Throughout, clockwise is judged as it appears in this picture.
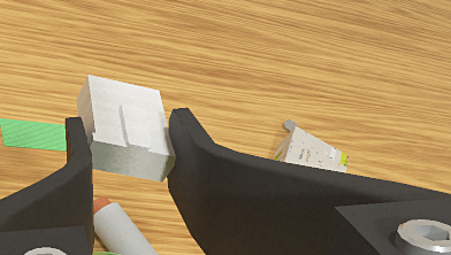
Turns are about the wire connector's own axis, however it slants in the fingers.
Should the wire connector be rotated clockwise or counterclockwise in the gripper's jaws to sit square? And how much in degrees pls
Counterclockwise, 20°
